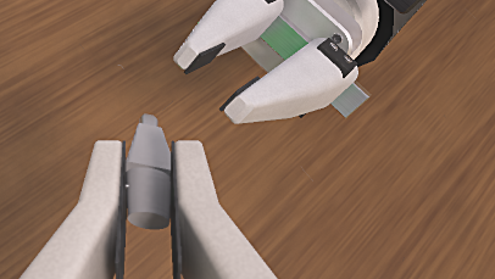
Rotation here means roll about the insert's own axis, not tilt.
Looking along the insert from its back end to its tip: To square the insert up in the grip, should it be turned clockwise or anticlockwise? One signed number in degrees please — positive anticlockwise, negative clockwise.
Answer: 15
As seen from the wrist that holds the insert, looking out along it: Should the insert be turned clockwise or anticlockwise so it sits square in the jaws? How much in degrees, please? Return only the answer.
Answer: 15 degrees anticlockwise
